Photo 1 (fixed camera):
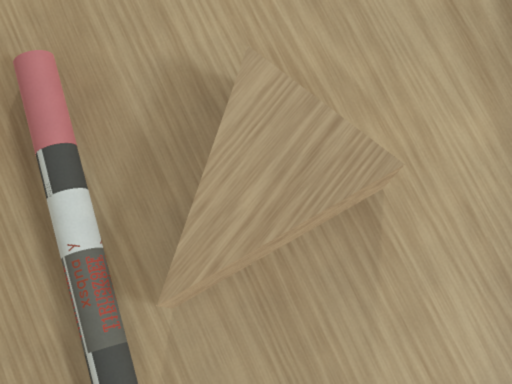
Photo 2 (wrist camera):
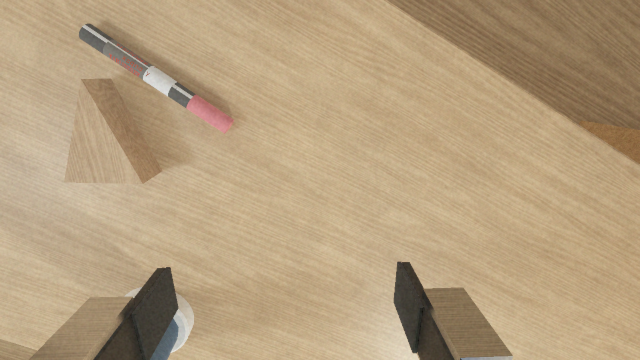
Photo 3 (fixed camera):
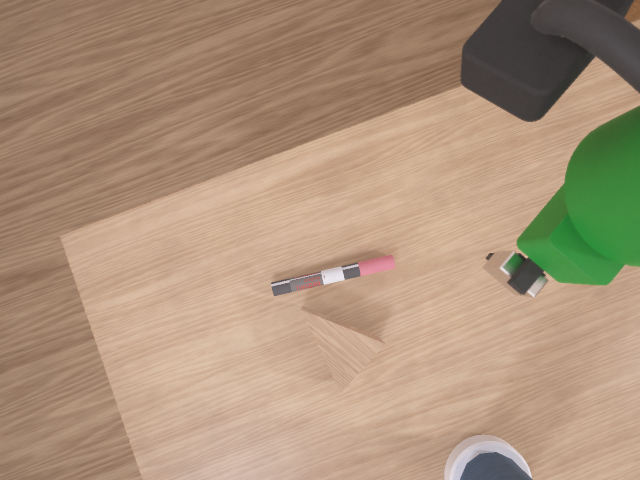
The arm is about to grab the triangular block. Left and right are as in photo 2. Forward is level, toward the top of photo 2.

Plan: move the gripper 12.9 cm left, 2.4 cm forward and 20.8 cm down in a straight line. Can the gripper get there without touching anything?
No.
